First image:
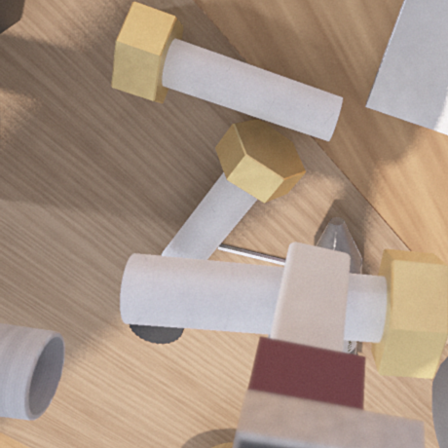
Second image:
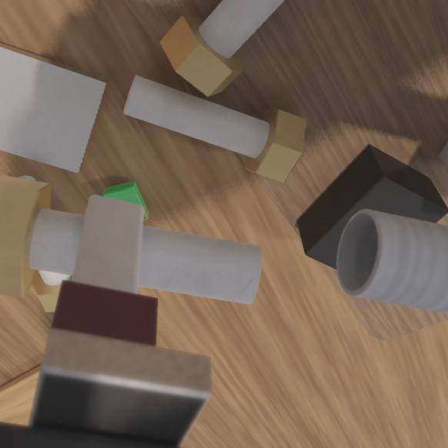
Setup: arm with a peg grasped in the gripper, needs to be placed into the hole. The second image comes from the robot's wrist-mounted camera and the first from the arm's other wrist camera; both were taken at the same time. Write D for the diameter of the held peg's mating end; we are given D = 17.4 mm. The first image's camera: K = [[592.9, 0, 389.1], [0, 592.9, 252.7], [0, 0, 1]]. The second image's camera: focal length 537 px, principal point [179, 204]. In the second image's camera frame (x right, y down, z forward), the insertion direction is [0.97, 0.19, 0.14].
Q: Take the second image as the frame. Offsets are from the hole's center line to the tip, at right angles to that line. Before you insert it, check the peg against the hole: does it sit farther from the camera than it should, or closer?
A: Farther
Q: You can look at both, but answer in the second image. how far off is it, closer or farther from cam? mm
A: farther, 25 mm
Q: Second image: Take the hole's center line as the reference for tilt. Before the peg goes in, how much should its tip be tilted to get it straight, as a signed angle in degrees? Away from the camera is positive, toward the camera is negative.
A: +5°
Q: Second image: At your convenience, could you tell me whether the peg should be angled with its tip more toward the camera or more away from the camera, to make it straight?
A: Away
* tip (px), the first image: [131, 288]
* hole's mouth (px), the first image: [47, 375]
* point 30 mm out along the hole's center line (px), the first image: [168, 392]
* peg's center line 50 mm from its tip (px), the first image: [332, 305]
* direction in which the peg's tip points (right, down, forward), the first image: [-0.98, -0.10, -0.15]
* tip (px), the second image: [253, 274]
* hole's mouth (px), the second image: [356, 251]
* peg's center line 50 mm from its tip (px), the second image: [83, 246]
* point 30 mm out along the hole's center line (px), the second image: [243, 229]
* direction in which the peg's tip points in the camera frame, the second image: [0.98, 0.17, 0.06]
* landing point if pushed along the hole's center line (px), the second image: [310, 285]
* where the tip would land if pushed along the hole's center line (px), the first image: [55, 275]
